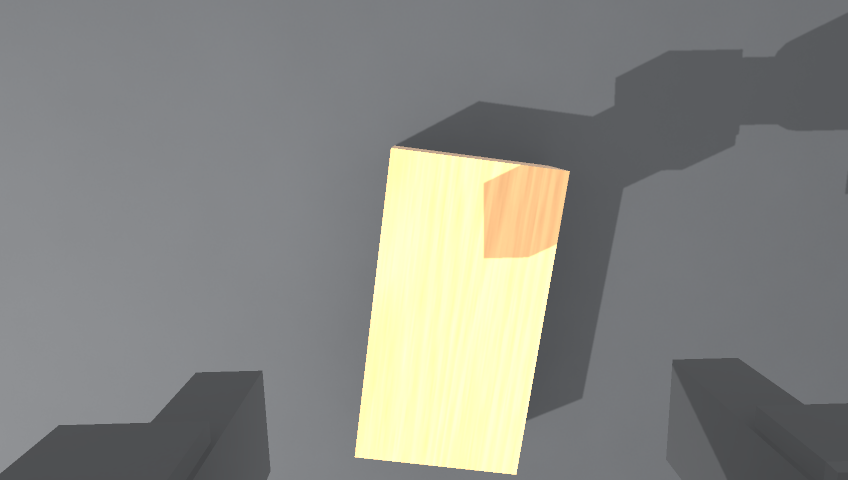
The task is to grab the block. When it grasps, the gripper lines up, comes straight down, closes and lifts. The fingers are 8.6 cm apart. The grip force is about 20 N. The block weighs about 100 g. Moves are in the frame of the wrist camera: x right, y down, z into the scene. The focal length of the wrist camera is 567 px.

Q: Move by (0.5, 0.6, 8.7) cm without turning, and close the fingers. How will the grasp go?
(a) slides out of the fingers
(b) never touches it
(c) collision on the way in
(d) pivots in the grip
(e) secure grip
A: e

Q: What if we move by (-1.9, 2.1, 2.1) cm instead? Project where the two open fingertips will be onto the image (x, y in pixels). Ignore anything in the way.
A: (215, 476) and (555, 466)
